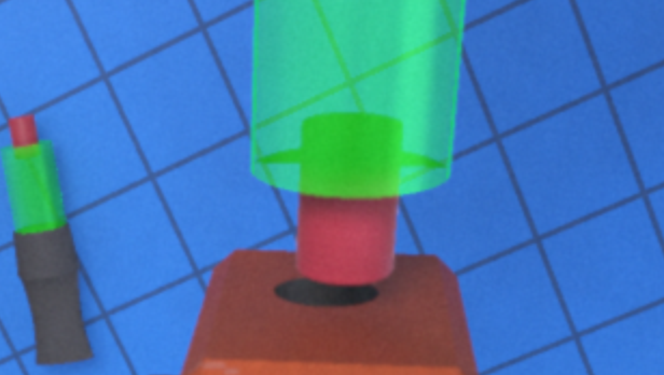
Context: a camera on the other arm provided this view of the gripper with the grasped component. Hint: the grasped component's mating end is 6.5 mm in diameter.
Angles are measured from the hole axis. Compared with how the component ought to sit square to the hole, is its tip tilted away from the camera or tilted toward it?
Away from the camera
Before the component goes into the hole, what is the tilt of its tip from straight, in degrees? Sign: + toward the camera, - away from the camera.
-2.3°
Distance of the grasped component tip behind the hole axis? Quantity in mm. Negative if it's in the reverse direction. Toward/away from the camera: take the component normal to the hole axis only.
-3.8
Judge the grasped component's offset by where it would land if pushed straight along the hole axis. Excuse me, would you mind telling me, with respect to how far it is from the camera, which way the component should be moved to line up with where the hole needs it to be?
Farther from the camera
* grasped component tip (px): x=344, y=269
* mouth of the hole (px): x=326, y=291
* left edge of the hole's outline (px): x=273, y=289
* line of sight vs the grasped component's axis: 71.6°
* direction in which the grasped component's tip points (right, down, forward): [0.00, 0.88, 0.47]
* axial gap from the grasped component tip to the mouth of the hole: 2.7 mm
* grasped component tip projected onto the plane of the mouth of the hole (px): x=342, y=308
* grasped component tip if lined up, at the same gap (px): x=327, y=253
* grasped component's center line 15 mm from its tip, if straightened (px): x=355, y=36
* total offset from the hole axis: 3.9 mm
